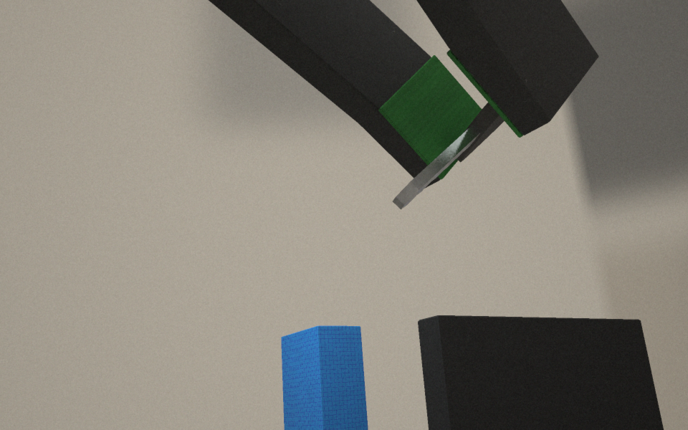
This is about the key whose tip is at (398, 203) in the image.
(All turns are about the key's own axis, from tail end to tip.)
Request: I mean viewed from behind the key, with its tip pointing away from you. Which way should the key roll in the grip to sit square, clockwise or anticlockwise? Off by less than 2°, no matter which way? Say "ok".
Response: Anticlockwise
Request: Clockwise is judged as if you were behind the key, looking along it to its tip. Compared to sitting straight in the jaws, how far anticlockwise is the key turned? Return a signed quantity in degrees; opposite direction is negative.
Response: -14.4
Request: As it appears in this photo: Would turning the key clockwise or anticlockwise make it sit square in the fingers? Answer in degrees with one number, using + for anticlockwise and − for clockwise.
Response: -14.4
